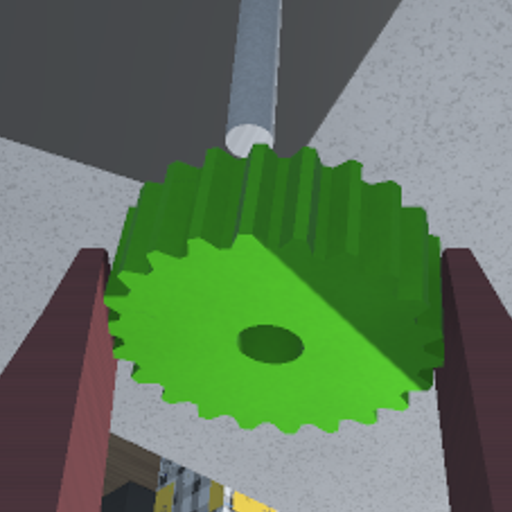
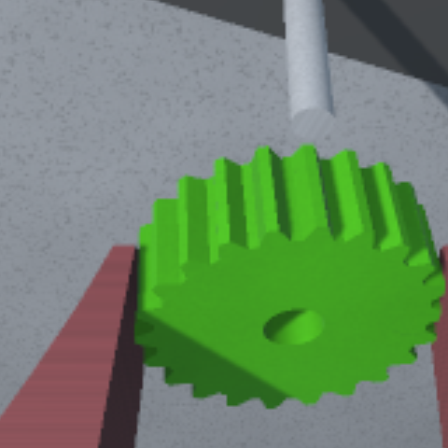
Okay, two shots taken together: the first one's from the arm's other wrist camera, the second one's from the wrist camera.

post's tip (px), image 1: [249, 141]
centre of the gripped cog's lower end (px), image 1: [281, 253]
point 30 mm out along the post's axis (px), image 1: [233, 327]
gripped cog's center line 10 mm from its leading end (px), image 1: [272, 325]
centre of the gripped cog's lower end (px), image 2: [283, 244]
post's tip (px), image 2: [313, 123]
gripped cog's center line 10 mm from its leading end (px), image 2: [291, 309]
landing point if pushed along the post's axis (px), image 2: [278, 131]
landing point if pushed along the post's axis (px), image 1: [286, 135]
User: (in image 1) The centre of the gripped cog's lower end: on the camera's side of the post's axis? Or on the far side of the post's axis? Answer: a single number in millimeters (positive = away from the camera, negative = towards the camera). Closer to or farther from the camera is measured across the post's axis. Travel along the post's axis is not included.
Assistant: -1.7
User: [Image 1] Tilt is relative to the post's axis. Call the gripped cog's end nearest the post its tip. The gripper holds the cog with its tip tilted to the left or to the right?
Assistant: The tip is tilted to the right.
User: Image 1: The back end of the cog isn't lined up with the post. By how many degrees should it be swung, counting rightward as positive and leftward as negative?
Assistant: +3.6°
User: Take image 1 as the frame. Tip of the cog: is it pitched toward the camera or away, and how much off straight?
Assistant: Toward, 1.8°
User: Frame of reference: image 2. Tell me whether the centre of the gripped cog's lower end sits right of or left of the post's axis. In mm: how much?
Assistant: 5.2 mm left
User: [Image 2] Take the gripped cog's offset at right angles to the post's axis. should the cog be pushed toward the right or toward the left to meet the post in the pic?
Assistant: toward the right
